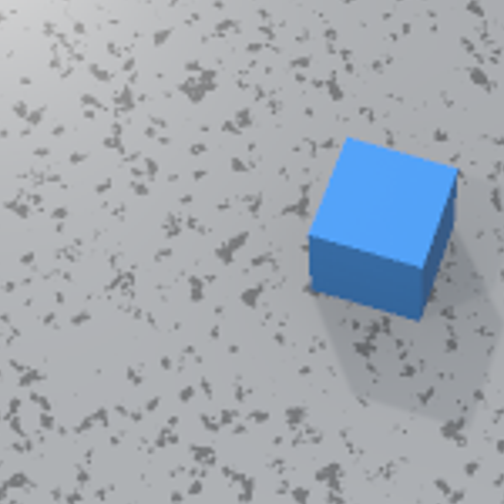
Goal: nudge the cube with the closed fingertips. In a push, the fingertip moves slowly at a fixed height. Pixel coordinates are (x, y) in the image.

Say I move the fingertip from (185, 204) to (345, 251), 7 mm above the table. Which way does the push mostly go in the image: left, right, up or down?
right

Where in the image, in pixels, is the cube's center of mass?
(383, 229)

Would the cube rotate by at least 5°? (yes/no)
yes
